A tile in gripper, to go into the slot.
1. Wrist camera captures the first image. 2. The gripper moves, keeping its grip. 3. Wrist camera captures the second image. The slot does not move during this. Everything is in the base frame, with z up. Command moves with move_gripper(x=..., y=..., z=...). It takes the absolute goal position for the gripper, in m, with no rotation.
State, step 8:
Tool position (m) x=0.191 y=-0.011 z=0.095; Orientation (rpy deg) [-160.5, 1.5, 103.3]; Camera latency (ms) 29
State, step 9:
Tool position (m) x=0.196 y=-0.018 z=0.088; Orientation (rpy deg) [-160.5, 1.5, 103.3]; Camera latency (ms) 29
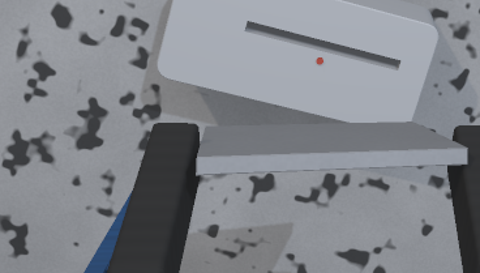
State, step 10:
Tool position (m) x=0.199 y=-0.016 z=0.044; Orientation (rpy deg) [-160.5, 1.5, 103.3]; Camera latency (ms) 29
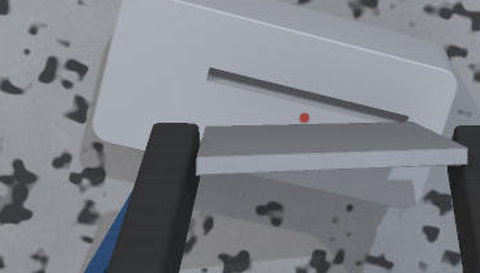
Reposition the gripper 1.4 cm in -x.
move_gripper(x=0.185, y=-0.016, z=0.044)
